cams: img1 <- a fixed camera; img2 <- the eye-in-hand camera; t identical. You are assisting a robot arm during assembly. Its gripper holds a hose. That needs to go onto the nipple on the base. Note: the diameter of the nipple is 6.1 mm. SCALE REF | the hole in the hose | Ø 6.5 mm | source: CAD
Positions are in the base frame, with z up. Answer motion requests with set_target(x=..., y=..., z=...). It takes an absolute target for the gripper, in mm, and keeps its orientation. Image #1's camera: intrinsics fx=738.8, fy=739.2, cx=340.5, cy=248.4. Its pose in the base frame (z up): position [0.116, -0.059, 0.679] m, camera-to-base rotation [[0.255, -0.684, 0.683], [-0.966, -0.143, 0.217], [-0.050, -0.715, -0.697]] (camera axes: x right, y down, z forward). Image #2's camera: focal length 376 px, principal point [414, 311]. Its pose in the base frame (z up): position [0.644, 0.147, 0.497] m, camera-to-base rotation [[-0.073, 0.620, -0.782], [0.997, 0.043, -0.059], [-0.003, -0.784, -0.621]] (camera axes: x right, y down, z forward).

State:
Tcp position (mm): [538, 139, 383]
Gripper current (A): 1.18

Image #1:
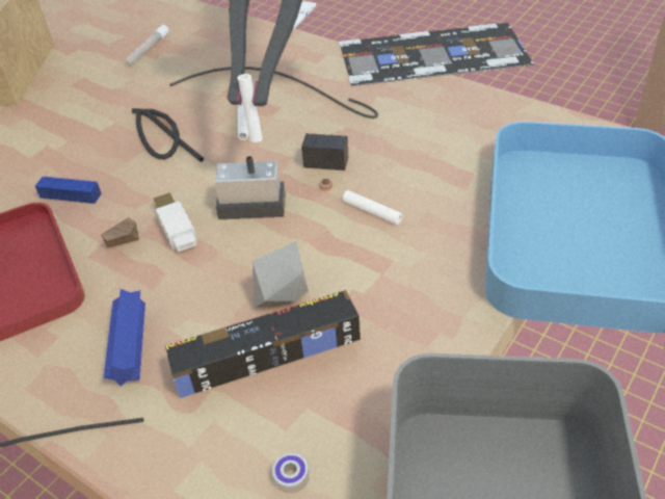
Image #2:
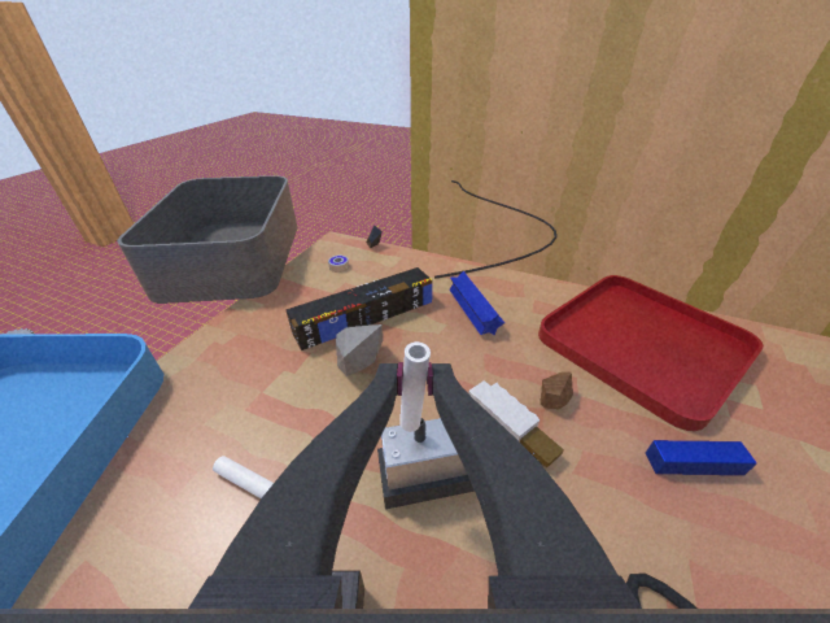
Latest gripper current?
1.18 A
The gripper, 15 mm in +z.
set_target(x=538, y=139, z=398)
